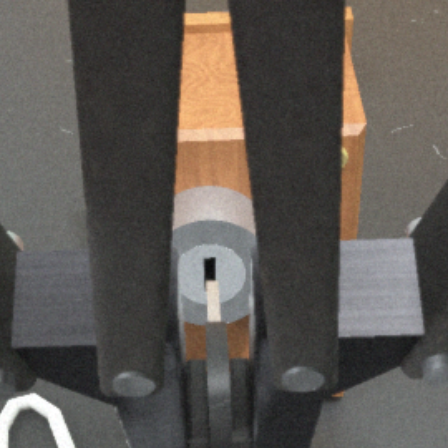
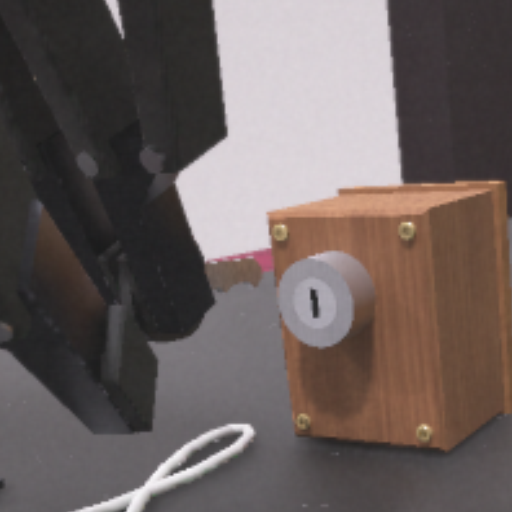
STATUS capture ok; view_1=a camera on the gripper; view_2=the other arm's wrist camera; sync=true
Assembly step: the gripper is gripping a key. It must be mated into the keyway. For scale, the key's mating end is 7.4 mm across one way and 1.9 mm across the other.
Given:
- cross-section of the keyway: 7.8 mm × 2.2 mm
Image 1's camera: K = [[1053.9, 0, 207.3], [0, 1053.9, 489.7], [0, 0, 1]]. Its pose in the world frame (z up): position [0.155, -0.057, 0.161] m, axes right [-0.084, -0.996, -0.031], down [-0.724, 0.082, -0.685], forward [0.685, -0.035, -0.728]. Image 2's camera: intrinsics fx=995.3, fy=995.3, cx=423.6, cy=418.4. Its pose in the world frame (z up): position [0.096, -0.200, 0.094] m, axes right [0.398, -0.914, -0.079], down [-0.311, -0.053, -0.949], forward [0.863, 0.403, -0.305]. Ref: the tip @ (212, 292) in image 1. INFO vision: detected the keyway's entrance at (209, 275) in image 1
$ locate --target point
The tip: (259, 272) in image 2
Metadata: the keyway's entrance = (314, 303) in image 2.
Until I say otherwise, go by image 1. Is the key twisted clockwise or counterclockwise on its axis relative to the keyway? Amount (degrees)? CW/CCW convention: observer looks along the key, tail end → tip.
0.0°
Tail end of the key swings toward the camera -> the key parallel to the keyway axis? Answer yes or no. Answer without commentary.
no
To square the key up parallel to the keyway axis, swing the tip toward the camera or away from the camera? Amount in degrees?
toward, 6.0°
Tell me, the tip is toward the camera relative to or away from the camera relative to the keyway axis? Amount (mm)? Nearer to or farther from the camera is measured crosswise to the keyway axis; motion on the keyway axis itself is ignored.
toward, 12.3 mm
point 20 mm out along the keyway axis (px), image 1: (211, 342)
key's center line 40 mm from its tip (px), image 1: (220, 442)
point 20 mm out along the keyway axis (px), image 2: (269, 320)
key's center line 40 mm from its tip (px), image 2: (142, 288)
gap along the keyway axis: 22.3 mm
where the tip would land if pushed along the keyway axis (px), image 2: (310, 256)
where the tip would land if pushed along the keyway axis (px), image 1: (210, 217)
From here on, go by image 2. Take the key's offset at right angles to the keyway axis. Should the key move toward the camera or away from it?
away
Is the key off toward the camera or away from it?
toward
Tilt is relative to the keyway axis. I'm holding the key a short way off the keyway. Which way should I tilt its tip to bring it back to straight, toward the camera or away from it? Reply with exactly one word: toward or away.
toward
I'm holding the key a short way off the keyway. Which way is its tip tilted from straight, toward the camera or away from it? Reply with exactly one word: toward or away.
away
